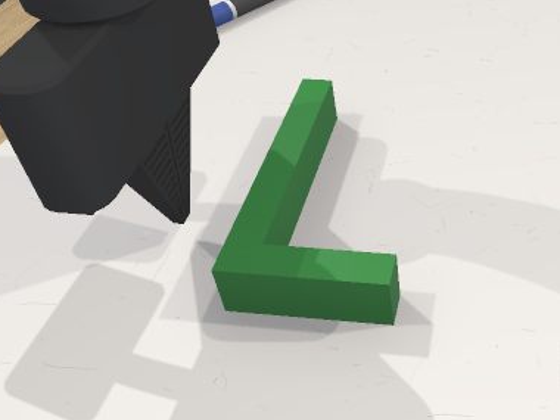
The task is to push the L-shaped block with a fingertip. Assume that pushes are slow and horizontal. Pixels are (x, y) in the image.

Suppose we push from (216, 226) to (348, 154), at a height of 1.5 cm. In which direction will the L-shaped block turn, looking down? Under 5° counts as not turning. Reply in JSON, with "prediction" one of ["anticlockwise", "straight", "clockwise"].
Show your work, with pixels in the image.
In the image, it goes mostly right.
The center of mass is at (296, 208).
The push's line passes above the center of mass.
Pushing right, above the center of mass, turns it clockwise.
Answer: {"prediction": "clockwise"}
